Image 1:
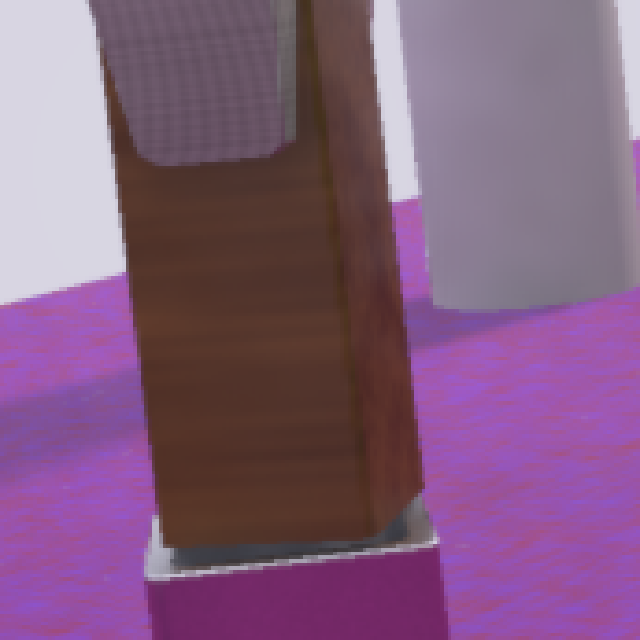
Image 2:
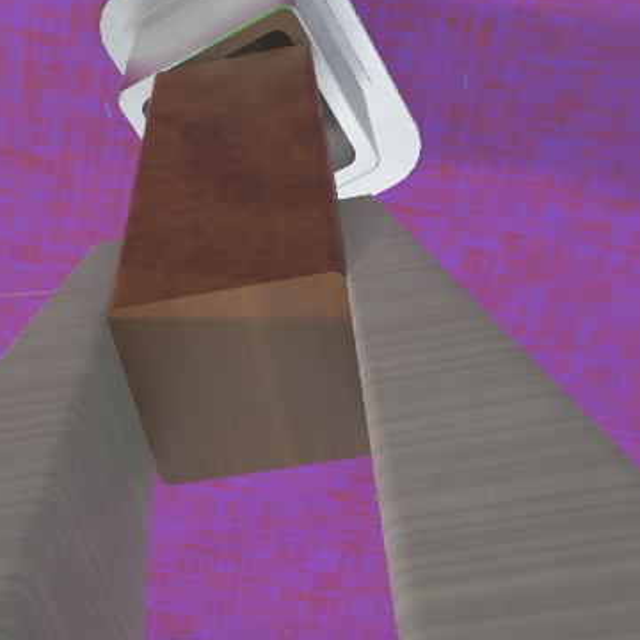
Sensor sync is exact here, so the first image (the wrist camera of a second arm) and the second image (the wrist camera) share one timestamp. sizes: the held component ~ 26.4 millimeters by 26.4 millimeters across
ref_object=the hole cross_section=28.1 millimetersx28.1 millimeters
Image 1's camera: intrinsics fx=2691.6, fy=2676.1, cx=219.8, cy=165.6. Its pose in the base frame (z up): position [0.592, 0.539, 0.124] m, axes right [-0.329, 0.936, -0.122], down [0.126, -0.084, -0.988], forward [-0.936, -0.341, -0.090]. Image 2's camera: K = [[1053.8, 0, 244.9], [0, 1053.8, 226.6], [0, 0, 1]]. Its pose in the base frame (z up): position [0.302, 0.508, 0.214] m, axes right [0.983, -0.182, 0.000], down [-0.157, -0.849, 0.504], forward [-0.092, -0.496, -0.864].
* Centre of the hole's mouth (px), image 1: x=287, y=527
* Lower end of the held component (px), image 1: x=296, y=516
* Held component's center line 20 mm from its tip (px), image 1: x=276, y=354
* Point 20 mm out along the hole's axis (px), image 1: x=267, y=365
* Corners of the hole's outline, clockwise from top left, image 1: x=174, y=515, x=395, y=488, x=411, y=539, x=170, y=568
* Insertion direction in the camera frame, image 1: [0.12, 0.99, 0.09]
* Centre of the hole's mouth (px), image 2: x=250, y=132
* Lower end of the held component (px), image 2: x=246, y=130
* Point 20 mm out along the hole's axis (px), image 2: x=250, y=188
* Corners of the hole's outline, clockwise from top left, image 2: x=136, y=104, x=282, y=25, x=360, y=160, x=221, y=229
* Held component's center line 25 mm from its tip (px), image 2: x=246, y=201
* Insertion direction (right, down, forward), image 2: [0.00, -0.50, 0.86]
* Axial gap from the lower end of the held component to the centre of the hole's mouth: 1.2 mm
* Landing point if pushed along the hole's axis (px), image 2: x=246, y=127
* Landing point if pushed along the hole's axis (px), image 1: x=297, y=525
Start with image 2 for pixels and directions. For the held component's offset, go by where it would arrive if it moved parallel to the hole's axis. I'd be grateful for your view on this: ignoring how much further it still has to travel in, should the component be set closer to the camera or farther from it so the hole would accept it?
farther
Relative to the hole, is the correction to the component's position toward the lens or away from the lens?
Away from the lens
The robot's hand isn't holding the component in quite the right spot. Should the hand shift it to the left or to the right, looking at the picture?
It should shift it to the right.
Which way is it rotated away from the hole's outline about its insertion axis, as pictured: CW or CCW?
CW
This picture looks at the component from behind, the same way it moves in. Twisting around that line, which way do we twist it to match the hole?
Counterclockwise.
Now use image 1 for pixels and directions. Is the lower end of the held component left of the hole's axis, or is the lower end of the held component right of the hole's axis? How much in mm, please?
1.2 mm right
